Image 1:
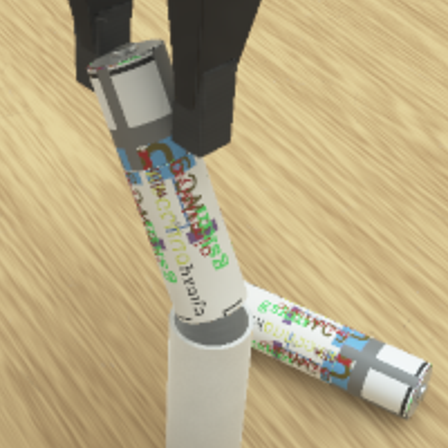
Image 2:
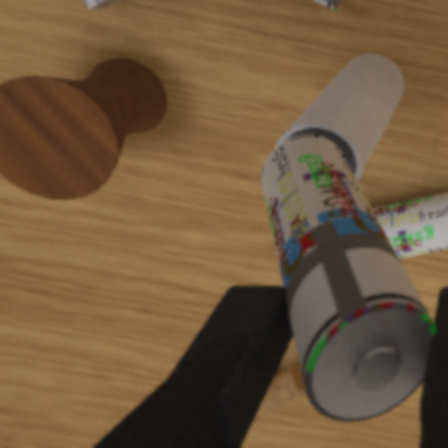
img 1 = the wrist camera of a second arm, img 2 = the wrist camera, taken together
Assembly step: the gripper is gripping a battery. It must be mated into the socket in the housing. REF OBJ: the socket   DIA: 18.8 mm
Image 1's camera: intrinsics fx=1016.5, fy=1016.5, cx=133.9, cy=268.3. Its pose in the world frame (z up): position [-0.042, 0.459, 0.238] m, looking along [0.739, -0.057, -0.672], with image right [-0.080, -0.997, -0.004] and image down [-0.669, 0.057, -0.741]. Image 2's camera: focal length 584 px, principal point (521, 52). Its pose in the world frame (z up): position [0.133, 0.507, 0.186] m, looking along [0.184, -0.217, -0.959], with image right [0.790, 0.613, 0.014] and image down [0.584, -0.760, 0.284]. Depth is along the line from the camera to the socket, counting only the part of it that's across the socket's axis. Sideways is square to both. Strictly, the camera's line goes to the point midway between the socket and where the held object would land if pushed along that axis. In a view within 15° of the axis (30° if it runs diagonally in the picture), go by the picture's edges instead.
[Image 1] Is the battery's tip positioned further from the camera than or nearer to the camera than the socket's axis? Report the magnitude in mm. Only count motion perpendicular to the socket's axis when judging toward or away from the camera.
1 mm nearer

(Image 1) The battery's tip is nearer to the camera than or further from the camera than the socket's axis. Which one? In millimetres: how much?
1 mm nearer

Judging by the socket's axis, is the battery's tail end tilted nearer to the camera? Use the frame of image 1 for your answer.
no

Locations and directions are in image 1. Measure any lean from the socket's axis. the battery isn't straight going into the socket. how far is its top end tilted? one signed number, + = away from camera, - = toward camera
+18°

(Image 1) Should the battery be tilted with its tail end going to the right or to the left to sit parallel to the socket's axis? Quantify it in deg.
21° right

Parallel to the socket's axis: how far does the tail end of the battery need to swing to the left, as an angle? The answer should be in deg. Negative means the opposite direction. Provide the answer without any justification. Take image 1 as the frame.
-21

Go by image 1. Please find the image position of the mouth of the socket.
(211, 318)

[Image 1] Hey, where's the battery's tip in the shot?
(212, 305)

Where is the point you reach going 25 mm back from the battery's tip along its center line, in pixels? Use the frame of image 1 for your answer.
(180, 213)

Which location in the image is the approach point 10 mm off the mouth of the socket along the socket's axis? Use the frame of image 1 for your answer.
(213, 289)

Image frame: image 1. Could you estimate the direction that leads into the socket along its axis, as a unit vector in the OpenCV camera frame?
[0.00, 0.74, 0.67]

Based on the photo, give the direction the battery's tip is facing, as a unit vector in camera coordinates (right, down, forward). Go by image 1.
[0.33, 0.87, 0.36]

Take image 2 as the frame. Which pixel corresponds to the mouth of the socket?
(317, 163)

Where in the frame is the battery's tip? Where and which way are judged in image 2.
(304, 171)

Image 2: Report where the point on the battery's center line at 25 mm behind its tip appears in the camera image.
(323, 223)

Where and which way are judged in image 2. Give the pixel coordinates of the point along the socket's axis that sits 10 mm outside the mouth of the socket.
(303, 183)

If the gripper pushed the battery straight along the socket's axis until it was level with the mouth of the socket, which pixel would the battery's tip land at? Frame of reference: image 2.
(313, 159)

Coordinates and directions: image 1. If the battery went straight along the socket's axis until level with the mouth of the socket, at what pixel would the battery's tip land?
(211, 322)
